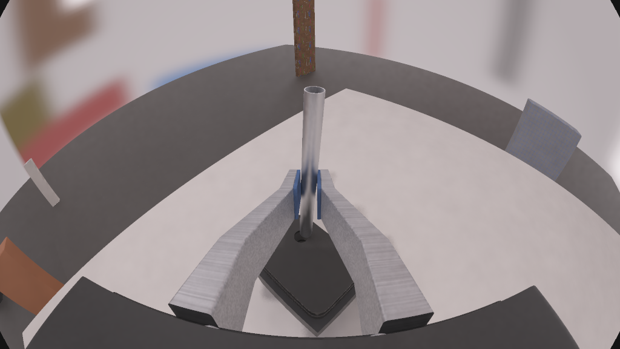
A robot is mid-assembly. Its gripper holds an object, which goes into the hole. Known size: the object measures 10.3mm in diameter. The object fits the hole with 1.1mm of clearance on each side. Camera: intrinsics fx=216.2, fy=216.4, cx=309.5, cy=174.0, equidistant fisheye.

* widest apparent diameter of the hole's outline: 14 px
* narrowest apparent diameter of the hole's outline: 12 px
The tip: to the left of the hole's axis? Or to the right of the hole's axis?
right
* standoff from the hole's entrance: 2.6 mm
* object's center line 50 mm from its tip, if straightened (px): (303, 193)
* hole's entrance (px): (301, 236)
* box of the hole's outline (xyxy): [293, 230, 308, 242]
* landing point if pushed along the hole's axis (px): (305, 234)
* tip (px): (305, 232)
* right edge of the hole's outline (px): (308, 235)
